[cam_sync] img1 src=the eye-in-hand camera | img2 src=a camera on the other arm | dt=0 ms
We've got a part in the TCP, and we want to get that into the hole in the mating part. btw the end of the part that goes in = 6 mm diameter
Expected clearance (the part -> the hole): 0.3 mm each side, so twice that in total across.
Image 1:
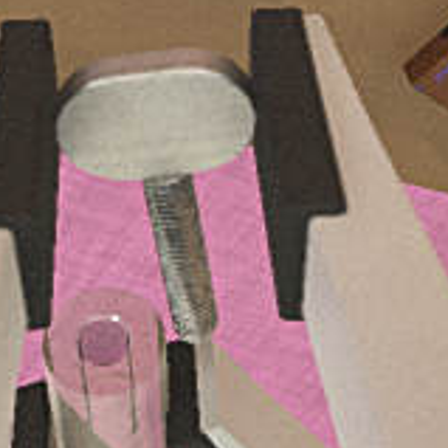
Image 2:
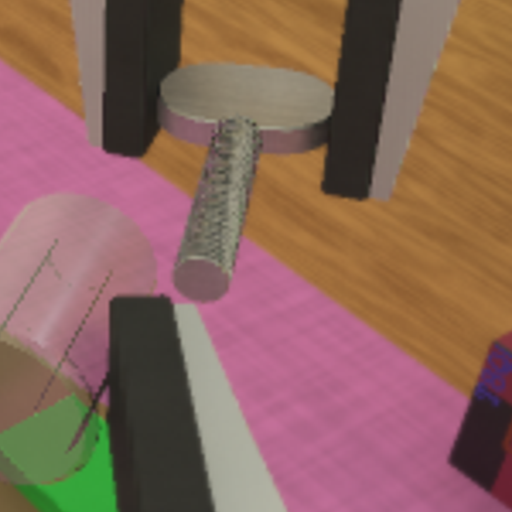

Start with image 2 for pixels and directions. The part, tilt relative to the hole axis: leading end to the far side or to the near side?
Near side
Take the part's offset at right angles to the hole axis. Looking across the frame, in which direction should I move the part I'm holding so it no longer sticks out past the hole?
To the left.
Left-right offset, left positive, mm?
-11.6 mm
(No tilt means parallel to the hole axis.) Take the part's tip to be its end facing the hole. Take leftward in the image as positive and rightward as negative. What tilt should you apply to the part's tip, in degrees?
6°
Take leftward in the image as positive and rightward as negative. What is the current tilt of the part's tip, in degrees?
-6°
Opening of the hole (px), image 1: x=103, y=339
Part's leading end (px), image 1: x=196, y=323
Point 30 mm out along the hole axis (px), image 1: x=86, y=178
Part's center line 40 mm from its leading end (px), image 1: x=150, y=93
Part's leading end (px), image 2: x=200, y=281
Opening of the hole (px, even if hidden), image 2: x=82, y=259
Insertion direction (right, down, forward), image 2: [-0.41, 0.54, -0.74]
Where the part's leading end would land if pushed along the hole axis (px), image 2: x=196, y=290
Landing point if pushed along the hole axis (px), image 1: x=196, y=330
